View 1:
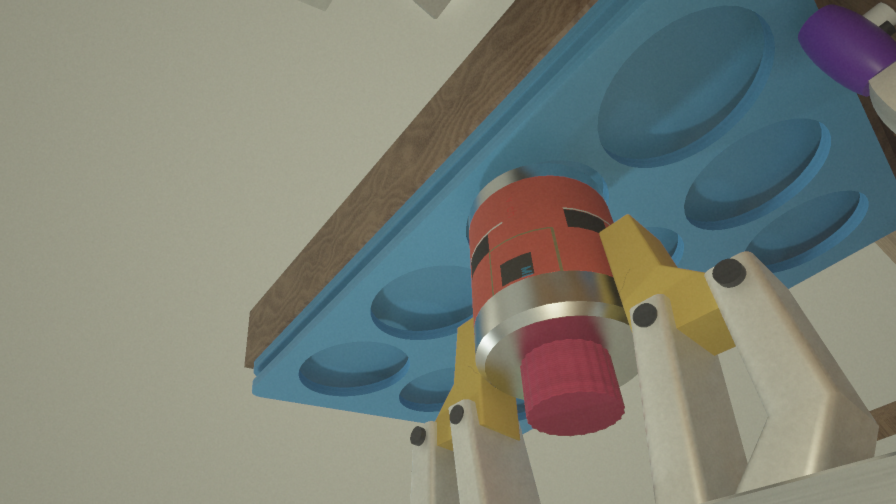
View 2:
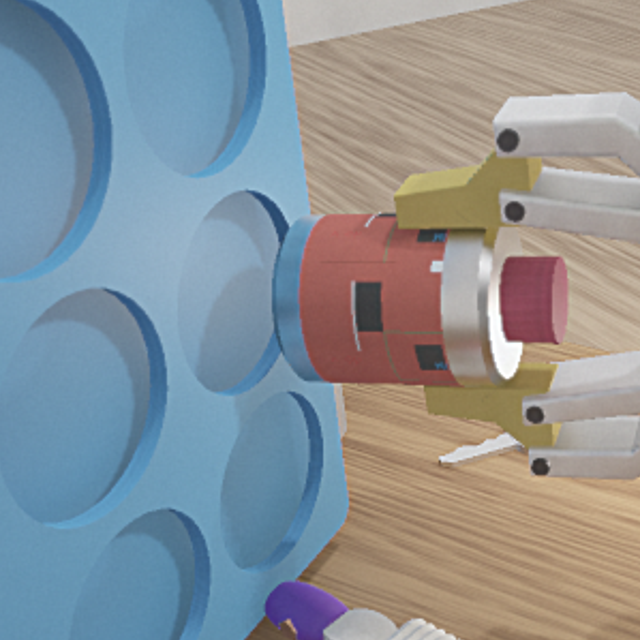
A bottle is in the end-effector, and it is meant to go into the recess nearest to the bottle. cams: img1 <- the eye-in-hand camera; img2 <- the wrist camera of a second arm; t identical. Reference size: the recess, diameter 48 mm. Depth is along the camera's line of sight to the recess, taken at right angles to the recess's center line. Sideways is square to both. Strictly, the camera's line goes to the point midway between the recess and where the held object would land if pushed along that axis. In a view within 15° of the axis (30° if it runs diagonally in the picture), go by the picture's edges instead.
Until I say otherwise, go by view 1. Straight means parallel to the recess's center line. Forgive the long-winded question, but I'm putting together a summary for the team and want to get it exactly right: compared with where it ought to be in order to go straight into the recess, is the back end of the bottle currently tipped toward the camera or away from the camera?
Toward

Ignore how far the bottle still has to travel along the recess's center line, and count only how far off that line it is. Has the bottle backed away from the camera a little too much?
No

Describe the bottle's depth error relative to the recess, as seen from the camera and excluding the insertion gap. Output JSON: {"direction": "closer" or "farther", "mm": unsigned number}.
{"direction": "closer", "mm": 12.7}

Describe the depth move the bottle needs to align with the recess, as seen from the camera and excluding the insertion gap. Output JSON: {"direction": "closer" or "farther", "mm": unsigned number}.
{"direction": "farther", "mm": 12.7}

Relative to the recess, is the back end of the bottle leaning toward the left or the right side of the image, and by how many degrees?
Toward the left side, 7.9 degrees
